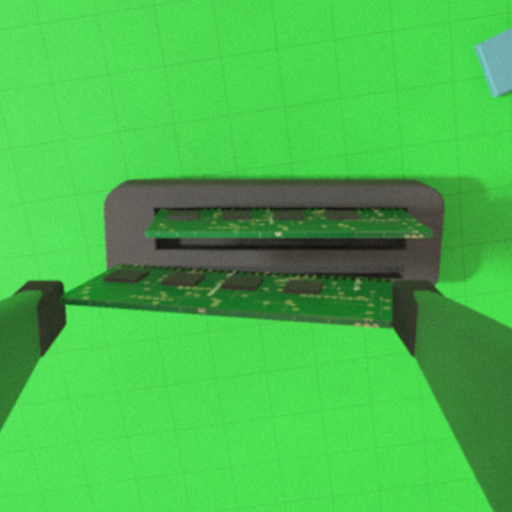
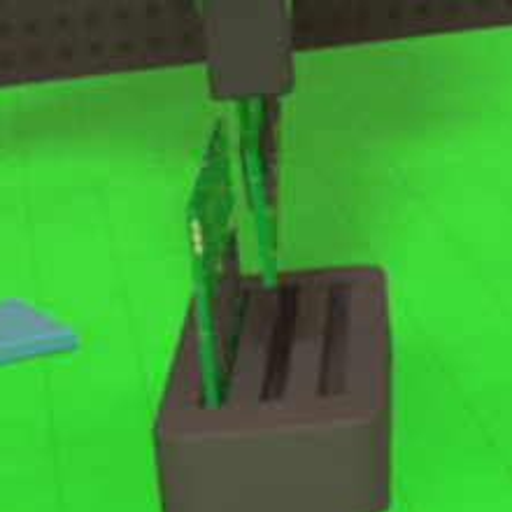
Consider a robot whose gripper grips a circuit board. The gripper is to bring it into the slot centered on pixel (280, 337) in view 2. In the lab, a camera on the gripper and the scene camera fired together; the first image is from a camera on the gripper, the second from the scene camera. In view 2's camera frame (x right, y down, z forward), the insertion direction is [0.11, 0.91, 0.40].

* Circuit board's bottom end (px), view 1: (249, 274)
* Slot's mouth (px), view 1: (280, 243)
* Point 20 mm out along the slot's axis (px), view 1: (286, 260)
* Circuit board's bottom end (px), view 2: (274, 180)
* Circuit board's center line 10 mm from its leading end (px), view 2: (265, 117)
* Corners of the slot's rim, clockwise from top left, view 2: (278, 284), (299, 282), (282, 399), (257, 401)
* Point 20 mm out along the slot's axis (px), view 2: (268, 208)
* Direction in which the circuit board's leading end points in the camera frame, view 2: [0.15, 0.79, 0.60]
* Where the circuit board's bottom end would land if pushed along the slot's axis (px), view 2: (290, 352)
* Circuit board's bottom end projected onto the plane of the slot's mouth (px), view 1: (247, 250)
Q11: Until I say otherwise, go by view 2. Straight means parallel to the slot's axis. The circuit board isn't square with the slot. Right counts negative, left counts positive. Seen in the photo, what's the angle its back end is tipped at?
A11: 3°
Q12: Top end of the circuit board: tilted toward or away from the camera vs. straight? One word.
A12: toward
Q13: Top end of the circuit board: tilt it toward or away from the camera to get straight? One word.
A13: away
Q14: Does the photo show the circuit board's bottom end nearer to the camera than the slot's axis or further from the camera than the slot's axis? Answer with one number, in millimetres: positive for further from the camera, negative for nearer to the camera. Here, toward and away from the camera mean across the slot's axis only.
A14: -10
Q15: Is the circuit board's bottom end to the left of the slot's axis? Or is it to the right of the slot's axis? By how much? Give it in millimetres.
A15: Right, 1 mm
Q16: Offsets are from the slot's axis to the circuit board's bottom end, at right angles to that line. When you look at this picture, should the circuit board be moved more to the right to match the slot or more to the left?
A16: left
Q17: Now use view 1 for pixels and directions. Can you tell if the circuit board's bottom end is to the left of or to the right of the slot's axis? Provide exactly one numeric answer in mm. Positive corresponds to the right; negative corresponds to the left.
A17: -9
